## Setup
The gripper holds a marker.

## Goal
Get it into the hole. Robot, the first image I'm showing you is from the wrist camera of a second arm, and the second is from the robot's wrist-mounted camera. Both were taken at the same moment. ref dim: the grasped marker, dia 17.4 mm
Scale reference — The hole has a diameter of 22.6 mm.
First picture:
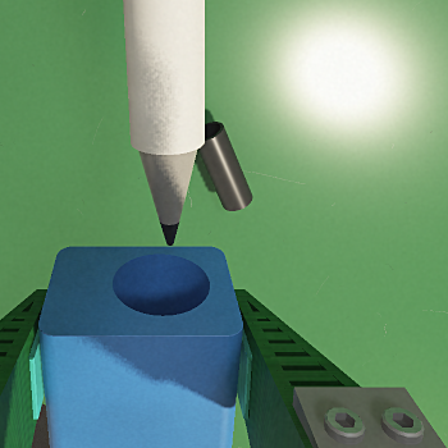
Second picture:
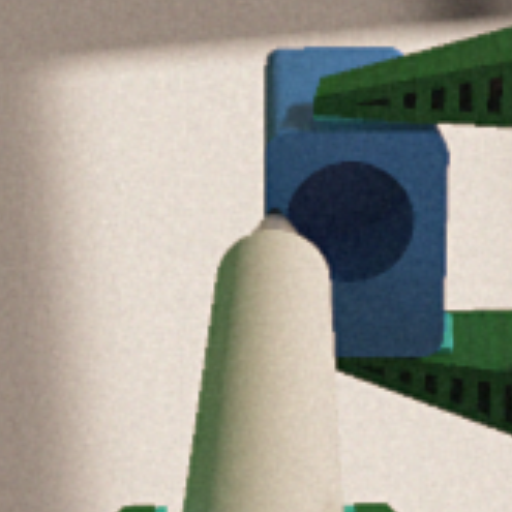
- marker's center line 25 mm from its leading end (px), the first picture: (167, 152)
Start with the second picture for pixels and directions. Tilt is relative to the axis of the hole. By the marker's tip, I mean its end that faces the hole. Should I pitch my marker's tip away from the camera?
Yes.
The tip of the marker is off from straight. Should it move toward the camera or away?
away
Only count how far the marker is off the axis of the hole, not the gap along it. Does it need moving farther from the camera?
Yes.
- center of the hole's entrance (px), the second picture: (349, 222)
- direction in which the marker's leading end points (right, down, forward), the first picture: [0.04, 0.94, 0.35]
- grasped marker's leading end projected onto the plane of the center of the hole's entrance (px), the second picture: (275, 208)
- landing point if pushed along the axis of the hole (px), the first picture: (170, 250)
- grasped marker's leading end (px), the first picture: (170, 243)
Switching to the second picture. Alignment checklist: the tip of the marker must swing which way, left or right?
left
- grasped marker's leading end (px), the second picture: (275, 211)
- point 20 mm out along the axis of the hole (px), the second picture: (358, 266)
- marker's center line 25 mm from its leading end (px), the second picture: (272, 274)
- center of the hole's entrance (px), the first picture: (161, 282)
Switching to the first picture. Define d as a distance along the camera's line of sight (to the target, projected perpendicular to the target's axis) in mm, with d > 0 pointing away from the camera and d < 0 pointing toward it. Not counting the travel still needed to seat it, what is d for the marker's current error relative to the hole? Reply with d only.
13.2
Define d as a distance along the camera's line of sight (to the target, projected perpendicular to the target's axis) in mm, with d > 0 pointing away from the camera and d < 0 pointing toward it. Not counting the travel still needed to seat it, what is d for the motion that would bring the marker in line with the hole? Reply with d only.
-13.2
